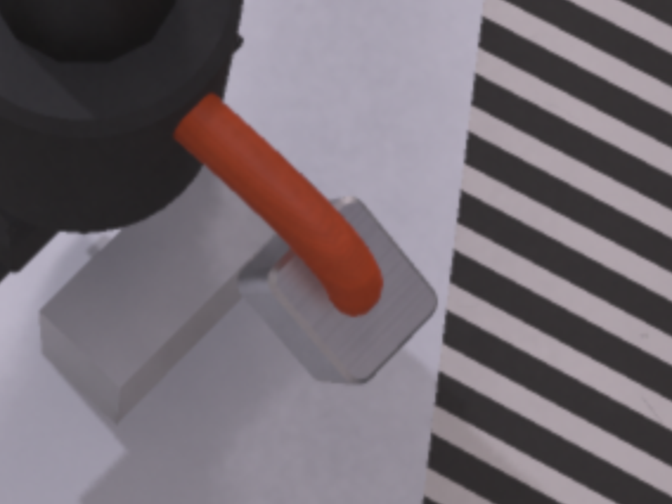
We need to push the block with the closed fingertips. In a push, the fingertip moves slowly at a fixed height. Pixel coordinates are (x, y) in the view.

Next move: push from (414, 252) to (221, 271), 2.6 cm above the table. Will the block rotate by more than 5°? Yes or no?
Yes
